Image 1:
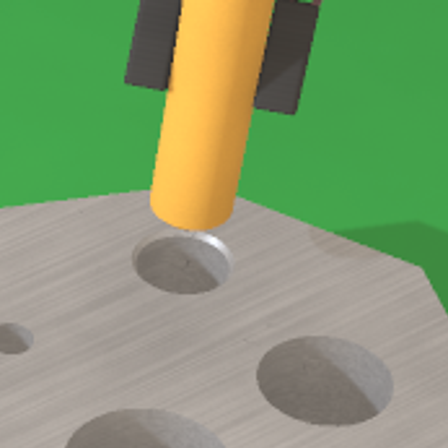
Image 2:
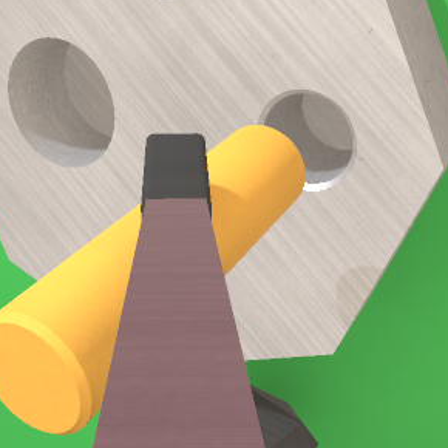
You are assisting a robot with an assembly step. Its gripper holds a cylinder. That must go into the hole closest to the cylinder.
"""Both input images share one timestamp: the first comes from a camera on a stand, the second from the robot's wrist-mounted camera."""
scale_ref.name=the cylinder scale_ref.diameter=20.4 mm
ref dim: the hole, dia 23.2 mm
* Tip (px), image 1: x=190, y=207
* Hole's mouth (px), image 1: x=183, y=261
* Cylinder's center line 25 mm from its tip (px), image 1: x=205, y=124
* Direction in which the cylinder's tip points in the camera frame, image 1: [-0.02, 0.68, 0.73]
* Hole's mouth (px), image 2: x=304, y=141
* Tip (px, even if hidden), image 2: x=264, y=166
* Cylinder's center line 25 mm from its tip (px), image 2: x=211, y=213
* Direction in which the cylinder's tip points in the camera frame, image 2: [0.51, -0.36, 0.78]
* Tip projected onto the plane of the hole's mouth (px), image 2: x=296, y=140
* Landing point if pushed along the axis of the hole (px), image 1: x=183, y=266

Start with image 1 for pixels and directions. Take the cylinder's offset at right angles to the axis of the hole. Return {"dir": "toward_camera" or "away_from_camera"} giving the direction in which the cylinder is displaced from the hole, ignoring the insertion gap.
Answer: {"dir": "toward_camera"}

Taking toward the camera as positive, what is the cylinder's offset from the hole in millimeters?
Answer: 2 mm

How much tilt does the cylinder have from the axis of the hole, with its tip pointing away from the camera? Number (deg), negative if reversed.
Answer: 0.1

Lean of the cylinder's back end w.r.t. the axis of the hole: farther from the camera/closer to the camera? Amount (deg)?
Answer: 0.1 deg closer

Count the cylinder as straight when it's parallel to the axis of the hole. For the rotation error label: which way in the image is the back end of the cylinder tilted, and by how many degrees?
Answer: Right, 2.4°

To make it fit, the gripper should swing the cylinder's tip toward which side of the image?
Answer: Right
